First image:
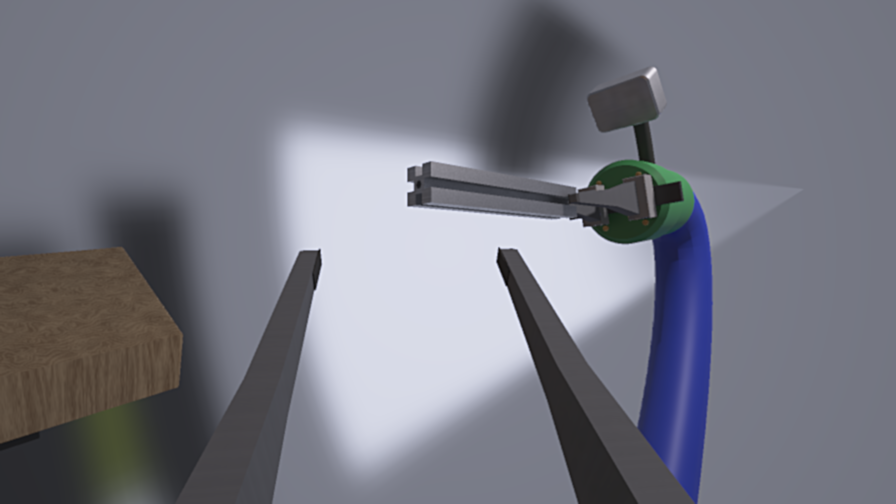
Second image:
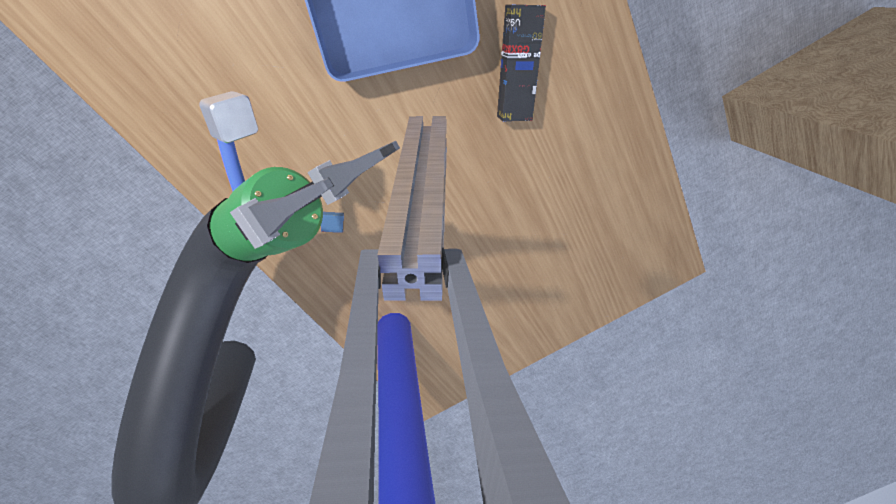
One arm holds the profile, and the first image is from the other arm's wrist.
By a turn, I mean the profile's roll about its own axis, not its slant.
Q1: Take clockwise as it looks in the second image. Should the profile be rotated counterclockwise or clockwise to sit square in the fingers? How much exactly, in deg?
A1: clockwise, 5°
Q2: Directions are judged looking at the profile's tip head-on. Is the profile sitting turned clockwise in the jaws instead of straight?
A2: yes
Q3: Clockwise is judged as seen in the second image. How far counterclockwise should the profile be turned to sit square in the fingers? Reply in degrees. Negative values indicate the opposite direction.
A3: -5
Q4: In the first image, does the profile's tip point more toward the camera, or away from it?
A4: toward
